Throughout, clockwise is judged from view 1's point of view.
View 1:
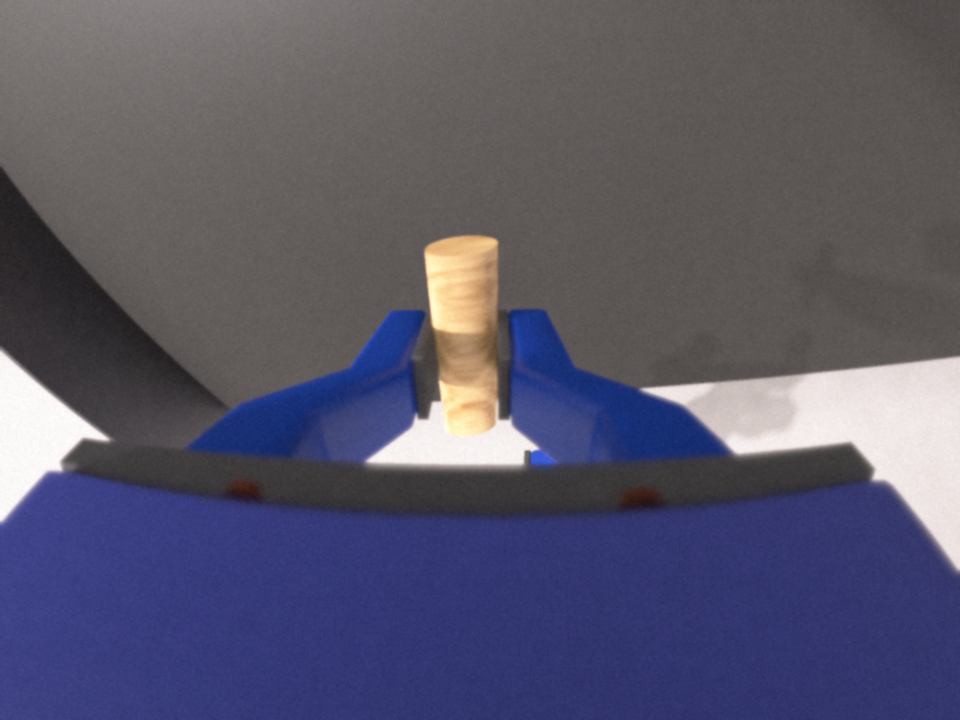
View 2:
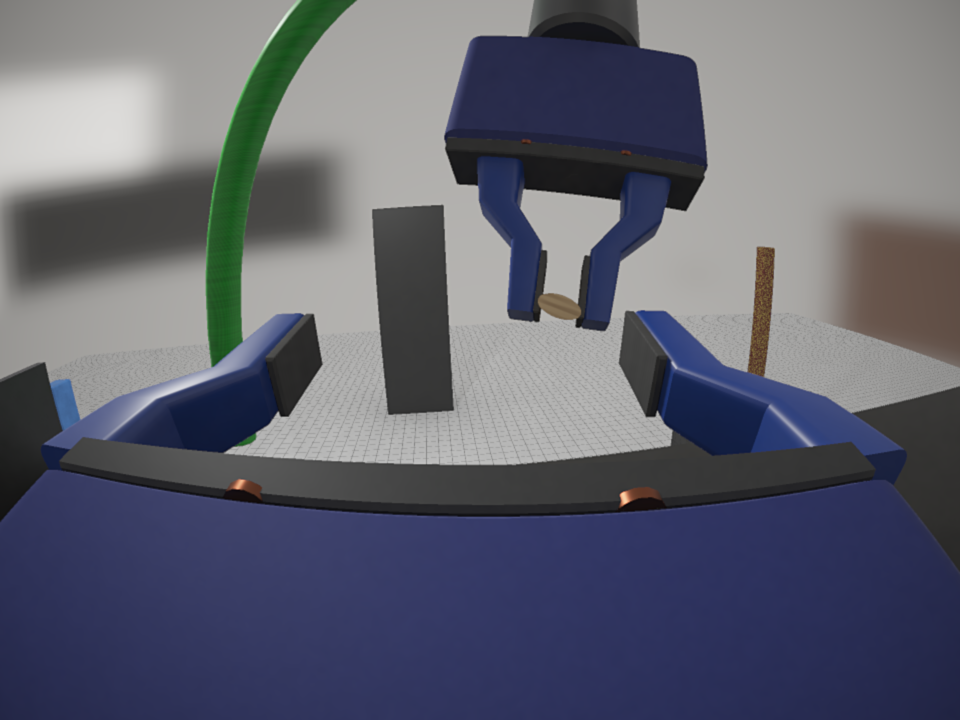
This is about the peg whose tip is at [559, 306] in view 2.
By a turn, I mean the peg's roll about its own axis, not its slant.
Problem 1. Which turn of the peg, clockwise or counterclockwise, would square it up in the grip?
Clockwise
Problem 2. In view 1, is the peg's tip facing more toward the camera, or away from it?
Away
